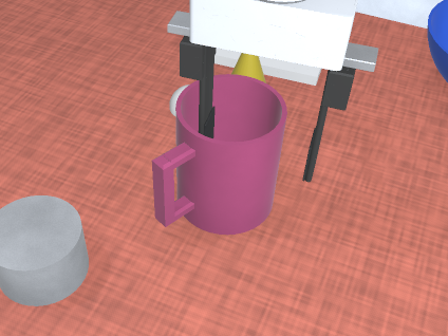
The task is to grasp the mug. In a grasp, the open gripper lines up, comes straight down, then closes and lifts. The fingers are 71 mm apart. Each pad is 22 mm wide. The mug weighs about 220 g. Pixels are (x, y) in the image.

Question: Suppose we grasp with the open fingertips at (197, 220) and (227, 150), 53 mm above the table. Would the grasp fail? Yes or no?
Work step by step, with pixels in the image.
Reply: Way in: clear.
The fingers overlap it by 40 mm from their tips.
Width at the pads: 4 mm
Once gripped, the pads press on it about 10° from head-on.
Weight: about 220 g
Center of mass: (221, 165), 31 mm horizontally from the middle of where it's gripped
The pads can hold that.
Answer: No
